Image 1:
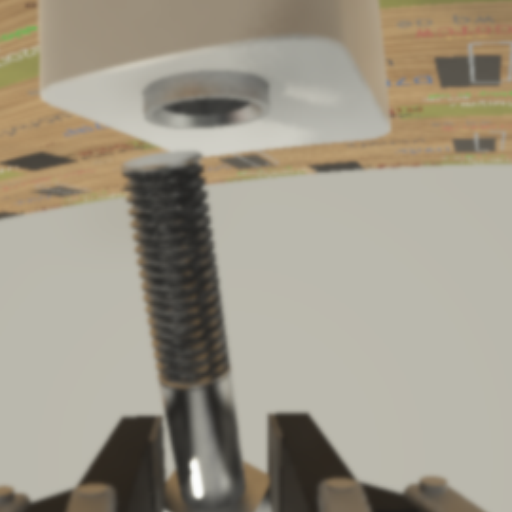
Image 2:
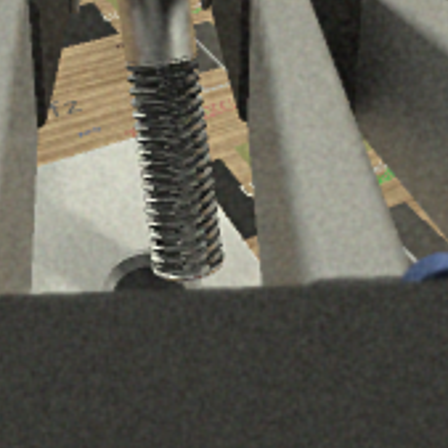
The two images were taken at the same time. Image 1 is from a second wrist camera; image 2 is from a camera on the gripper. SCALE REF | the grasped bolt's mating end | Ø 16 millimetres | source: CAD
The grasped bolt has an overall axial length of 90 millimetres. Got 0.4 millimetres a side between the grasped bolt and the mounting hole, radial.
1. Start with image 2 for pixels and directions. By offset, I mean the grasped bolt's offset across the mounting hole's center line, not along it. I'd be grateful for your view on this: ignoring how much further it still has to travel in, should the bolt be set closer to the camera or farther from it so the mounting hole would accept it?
farther
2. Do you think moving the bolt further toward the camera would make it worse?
Yes
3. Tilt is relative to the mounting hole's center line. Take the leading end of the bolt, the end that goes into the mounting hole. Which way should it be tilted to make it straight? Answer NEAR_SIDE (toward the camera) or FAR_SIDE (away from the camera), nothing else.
FAR_SIDE
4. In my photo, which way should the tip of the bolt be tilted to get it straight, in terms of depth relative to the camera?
Away from the camera
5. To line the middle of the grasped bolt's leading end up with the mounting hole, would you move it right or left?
left
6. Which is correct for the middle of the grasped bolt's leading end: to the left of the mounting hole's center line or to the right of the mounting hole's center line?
right
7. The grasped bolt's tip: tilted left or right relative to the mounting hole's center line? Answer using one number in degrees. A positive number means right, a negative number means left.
4
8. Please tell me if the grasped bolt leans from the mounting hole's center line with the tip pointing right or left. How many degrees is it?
right, 4°
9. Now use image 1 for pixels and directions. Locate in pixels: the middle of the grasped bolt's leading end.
(161, 158)
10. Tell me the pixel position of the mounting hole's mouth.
(207, 113)
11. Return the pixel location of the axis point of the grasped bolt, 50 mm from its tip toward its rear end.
(197, 390)
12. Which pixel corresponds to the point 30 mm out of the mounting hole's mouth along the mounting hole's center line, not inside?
(215, 266)
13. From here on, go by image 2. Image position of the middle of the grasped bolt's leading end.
(188, 264)
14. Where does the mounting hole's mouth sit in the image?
(148, 289)
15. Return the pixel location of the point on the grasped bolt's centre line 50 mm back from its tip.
(158, 34)
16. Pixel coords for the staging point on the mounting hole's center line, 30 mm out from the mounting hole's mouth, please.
(140, 181)
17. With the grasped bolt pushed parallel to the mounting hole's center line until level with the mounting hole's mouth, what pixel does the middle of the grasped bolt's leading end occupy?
(189, 295)
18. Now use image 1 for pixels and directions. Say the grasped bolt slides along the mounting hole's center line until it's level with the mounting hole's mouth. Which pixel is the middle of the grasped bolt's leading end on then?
(158, 113)
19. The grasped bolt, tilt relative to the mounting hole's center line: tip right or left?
left
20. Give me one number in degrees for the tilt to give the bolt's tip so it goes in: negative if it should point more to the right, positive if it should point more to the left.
-5°
